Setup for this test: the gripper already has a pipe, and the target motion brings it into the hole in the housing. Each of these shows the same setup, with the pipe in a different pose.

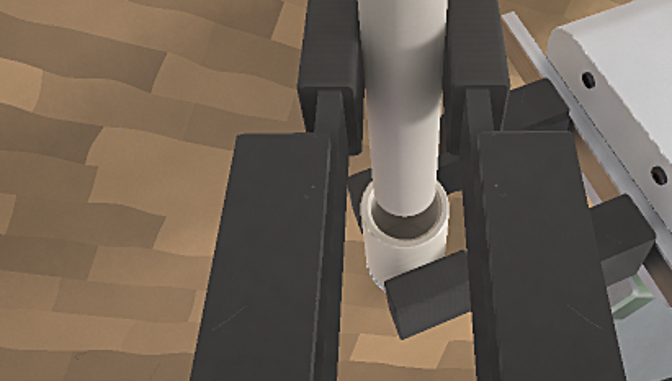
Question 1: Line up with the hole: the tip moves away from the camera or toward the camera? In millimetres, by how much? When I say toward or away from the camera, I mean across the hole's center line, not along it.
0.0 mm
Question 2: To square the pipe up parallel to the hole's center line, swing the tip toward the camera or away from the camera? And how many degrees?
0°
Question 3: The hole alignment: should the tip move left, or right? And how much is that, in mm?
0.0 mm
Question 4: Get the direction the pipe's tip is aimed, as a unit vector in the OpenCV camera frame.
[0.02, 0.67, 0.74]

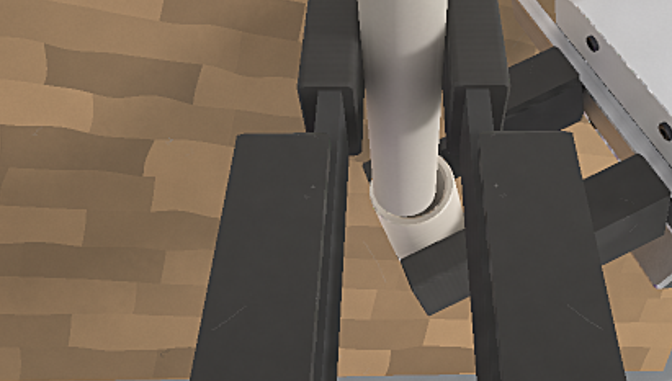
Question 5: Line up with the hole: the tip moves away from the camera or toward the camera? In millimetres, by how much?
Away, 5.9 mm
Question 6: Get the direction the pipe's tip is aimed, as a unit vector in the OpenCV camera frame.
[0.02, 0.67, 0.74]

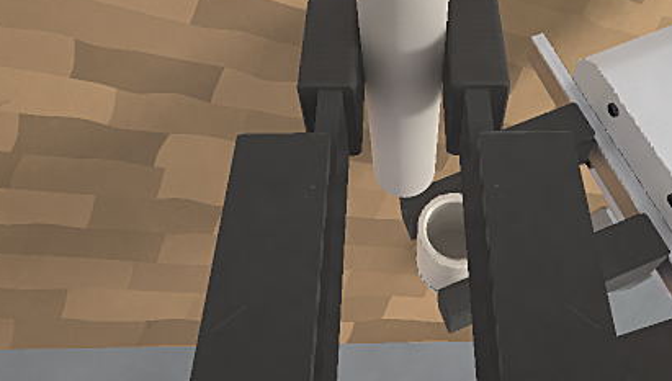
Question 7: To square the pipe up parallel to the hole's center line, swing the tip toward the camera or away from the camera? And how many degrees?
0°
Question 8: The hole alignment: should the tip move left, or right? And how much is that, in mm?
Right, 15.4 mm
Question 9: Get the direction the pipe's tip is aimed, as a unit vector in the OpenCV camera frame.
[0.02, 0.59, 0.81]

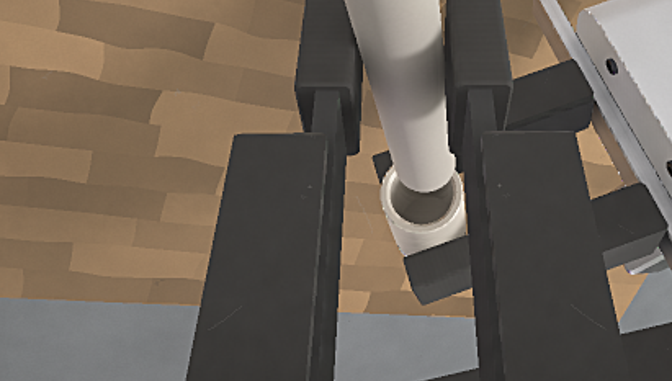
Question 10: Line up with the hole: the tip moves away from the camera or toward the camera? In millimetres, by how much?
Toward, 0.9 mm
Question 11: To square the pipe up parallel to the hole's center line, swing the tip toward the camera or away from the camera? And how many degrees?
0°
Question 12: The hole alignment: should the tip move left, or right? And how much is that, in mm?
Left, 2.5 mm
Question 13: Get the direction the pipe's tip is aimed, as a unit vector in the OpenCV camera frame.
[0.12, 0.56, 0.82]

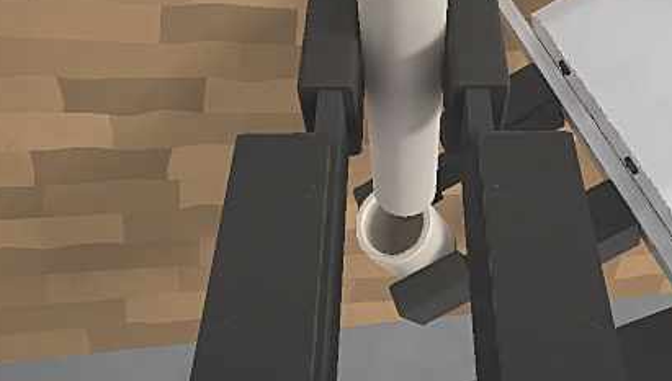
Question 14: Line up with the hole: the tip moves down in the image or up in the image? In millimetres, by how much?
Down, 0.5 mm
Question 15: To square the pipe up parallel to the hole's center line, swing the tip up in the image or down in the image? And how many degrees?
Up, 10°
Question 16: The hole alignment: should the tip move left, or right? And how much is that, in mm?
Left, 11.3 mm
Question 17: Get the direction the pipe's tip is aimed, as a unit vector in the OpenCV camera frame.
[0.02, 0.67, 0.74]

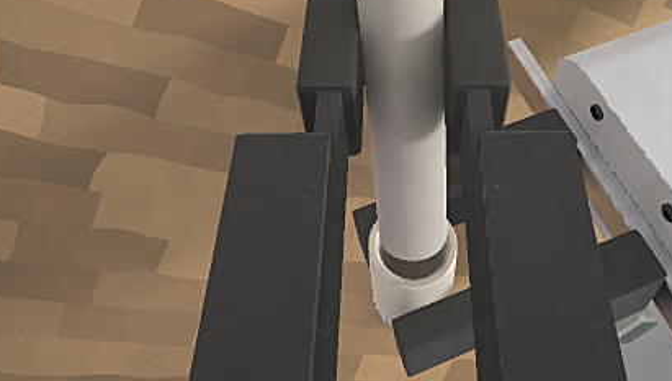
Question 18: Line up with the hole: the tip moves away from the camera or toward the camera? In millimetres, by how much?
Away, 5.9 mm
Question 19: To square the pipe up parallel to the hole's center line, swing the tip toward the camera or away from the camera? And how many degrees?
Away, 16°
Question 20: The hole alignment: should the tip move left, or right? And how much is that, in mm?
Left, 0.1 mm
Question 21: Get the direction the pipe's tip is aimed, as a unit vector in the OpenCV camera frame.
[0.06, 0.85, 0.53]

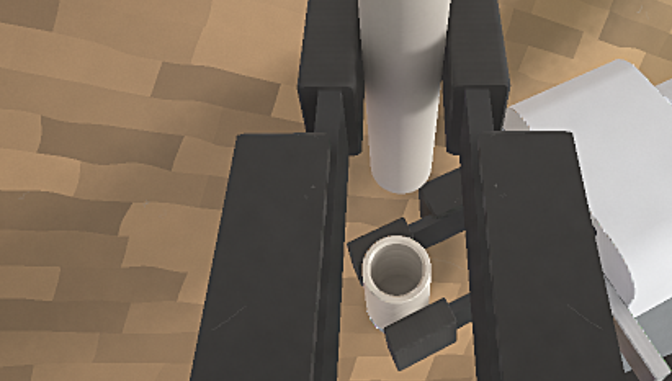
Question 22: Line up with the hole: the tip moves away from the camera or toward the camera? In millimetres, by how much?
Away, 0.5 mm
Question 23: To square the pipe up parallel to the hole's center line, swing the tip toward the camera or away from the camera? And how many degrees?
Toward, 7°
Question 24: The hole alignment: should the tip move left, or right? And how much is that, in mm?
Left, 2.1 mm
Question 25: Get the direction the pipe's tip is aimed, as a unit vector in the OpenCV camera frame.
[0.01, 0.57, 0.82]

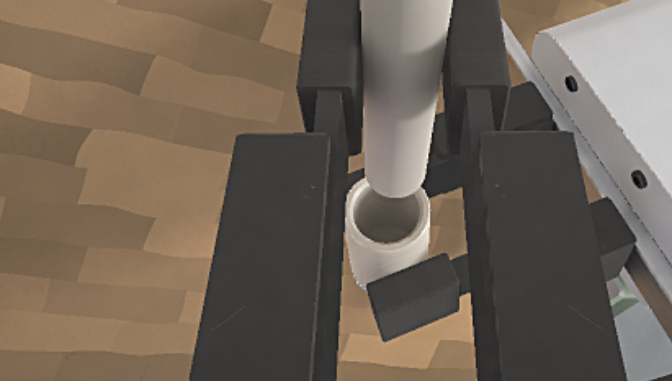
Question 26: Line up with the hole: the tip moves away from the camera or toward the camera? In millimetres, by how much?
Toward, 5.4 mm
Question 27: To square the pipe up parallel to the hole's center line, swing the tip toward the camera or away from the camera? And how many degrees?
Toward, 6°
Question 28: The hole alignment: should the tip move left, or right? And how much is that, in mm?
Left, 2.7 mm
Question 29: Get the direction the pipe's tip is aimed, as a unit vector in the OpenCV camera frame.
[-0.02, 0.59, 0.81]
